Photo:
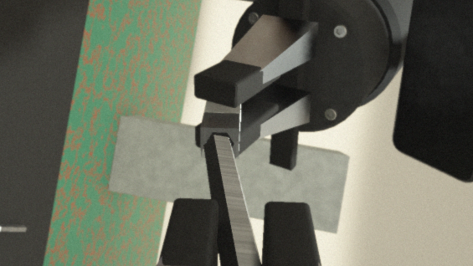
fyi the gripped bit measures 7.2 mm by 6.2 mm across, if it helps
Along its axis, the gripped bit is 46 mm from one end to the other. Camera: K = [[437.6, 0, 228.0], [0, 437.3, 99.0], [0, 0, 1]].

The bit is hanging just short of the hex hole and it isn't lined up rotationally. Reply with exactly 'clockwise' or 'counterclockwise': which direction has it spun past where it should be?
clockwise

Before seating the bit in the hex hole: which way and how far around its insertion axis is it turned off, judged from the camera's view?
clockwise 13°

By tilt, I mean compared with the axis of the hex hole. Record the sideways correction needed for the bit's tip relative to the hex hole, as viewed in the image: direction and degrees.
Right, 10°

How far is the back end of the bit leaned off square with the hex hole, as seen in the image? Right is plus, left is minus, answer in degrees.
10°

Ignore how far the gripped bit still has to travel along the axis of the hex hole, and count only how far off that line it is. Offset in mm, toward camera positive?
6 mm
